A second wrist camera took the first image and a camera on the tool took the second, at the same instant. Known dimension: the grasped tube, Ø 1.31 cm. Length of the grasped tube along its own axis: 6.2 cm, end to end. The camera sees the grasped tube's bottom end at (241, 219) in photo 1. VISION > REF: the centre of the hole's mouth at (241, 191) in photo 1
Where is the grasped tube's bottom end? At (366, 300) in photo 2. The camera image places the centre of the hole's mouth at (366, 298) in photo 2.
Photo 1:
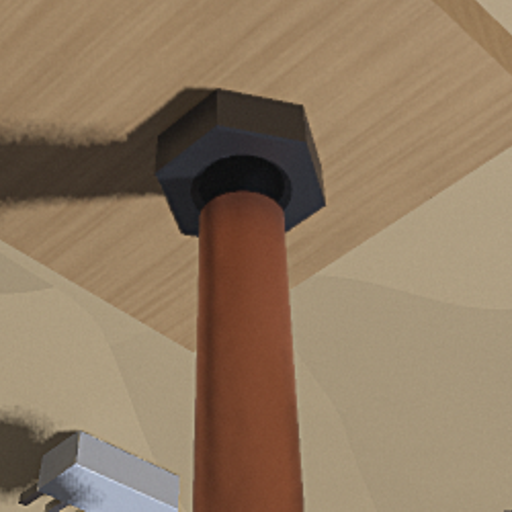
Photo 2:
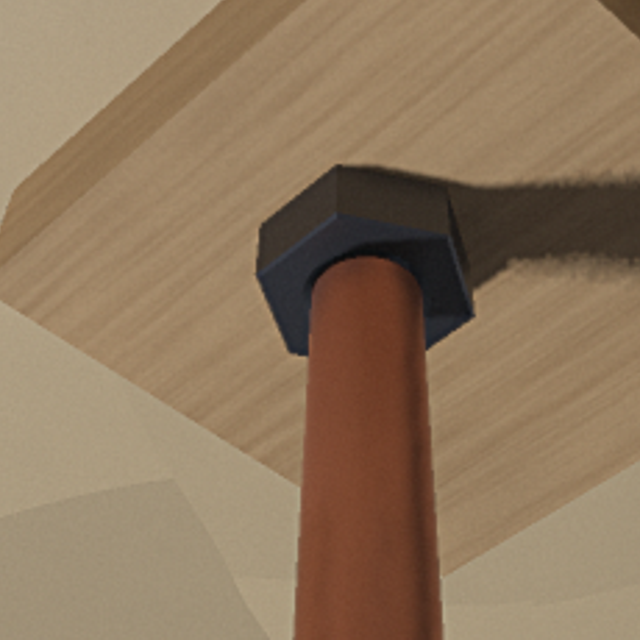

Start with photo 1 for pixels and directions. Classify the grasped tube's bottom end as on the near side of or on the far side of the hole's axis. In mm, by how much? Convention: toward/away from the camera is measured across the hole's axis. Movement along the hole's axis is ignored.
3 mm to the far side
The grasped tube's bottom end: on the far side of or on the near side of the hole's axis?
Far side
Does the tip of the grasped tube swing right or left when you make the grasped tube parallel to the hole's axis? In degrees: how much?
0°
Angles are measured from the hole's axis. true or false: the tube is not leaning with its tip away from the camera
true
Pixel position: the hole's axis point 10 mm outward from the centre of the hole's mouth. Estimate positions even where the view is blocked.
(242, 241)
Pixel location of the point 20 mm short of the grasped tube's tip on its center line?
(244, 335)
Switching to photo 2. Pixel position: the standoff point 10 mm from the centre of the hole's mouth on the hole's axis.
(367, 363)
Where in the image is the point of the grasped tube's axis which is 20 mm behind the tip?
(367, 435)
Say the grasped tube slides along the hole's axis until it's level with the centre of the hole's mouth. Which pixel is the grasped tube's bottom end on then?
(366, 281)
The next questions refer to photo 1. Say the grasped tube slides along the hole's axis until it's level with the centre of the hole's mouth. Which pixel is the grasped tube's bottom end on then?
(241, 205)
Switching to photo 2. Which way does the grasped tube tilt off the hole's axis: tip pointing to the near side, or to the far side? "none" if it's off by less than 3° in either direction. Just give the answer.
Far side
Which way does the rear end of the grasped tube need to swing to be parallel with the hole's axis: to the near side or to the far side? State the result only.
Far side
